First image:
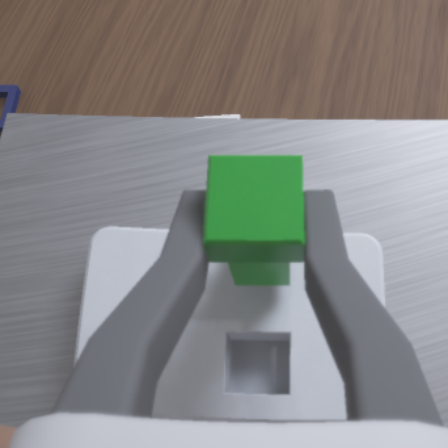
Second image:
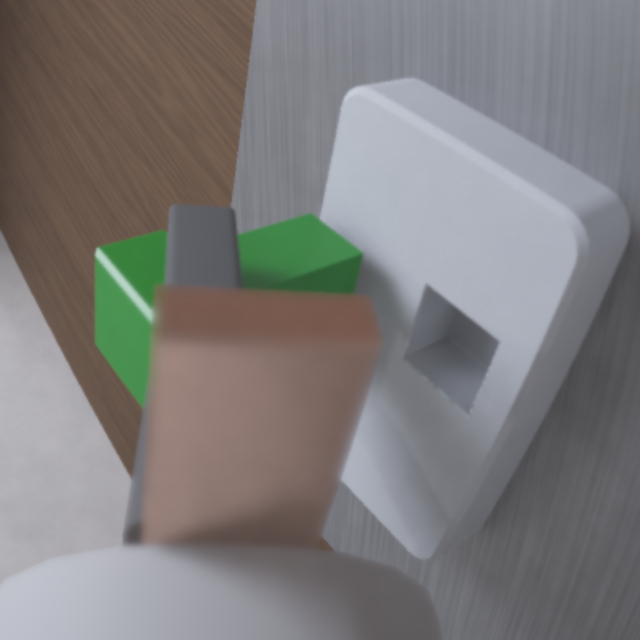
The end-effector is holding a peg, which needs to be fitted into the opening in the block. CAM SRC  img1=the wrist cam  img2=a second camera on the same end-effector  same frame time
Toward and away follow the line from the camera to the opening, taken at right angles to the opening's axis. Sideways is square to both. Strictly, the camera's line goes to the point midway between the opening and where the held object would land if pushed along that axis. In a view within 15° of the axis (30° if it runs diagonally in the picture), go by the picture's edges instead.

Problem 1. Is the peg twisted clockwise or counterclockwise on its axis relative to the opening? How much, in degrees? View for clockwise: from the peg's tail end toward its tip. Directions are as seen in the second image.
1 degree counterclockwise
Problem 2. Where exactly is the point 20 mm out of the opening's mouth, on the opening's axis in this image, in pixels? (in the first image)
(254, 353)
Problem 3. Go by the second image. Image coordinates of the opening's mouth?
(447, 351)
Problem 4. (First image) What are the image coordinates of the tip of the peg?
(263, 260)
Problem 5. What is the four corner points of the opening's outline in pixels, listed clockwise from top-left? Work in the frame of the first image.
(226, 331), (290, 333), (289, 394), (224, 392)
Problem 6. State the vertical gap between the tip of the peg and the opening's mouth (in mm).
3
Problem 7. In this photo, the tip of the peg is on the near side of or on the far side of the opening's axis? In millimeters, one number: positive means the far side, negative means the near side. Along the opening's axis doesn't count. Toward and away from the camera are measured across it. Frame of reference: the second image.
21
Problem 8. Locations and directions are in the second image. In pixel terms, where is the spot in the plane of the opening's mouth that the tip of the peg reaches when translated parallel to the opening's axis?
(344, 260)
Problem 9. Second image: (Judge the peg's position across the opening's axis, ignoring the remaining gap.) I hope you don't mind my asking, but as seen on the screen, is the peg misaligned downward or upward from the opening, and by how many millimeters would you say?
Upward, 28 mm
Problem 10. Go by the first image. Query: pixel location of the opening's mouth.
(257, 363)
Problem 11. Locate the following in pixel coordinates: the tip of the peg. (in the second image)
(333, 264)
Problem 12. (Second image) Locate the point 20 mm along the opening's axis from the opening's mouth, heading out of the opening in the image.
(381, 385)
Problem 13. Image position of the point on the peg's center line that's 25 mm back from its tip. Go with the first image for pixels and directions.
(259, 236)
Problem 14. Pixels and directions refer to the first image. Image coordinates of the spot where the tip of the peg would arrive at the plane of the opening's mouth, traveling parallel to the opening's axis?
(263, 263)
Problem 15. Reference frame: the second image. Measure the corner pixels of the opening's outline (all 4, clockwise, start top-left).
(426, 285), (499, 342), (467, 415), (402, 358)
